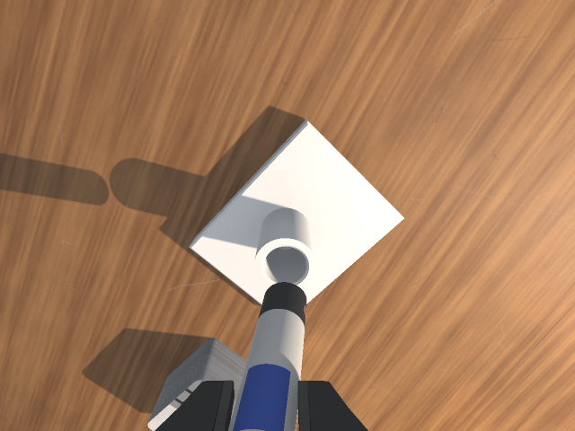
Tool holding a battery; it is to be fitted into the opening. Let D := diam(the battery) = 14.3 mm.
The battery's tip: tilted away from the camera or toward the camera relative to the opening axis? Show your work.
If it were straight, the battery would be seen about 33° from end-on
It's seen about 38° from end-on
Its back end leans 38 - 33 = 5° away from the camera, so its tip points toward the camera
Answer: Toward

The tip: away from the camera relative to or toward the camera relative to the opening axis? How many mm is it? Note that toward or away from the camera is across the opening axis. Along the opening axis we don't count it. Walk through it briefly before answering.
Tip at [285, 299], opening at [285, 266]
Gap along the axis ≈ 11.4 mm
Pushed straight in, it lands at [285, 281]
Its miss has a component of 14.7 px away from the camera
Scale that way ≈ 2.45 px/mm
Offset = 14.7 / 2.45 = 6.0 mm
Answer: 6.0 mm away

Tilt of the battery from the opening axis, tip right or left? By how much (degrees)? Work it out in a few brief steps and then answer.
Tip at [285, 299]
30 mm back along its center line: [272, 373]
If it were straight, that would be at [285, 366]
The difference has a component of 12.5 px left
At about 3.96 px/mm, that's 12.5 / 3.96 = 3.2 mm
Its back end leans asin(3.2 / 30) = 6° that way, so its tip points right
Answer: 6 deg right
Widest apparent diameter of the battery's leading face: 43 px
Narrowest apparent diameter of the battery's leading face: 34 px
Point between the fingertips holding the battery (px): [266, 387]
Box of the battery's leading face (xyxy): [264, 281, 306, 316]
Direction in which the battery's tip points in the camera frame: [0.11, -0.41, 0.91]
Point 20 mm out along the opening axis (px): [285, 298]
